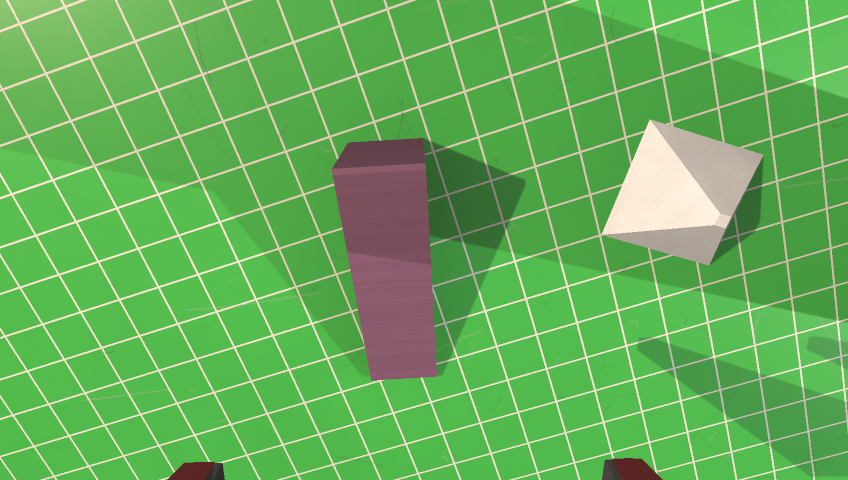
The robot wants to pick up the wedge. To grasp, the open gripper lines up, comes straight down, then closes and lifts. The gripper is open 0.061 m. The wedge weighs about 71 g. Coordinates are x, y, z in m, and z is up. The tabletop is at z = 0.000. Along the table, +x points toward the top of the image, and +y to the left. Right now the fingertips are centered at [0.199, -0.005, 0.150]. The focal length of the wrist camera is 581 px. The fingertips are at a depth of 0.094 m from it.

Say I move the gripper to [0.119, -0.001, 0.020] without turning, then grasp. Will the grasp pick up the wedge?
No

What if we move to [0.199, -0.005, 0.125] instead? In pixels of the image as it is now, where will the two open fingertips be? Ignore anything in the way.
[262, 388] and [565, 386]

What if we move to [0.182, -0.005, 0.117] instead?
[278, 434] and [549, 432]

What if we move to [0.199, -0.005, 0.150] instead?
[226, 476] and [603, 472]

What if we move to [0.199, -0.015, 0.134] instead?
[306, 415] and [631, 413]
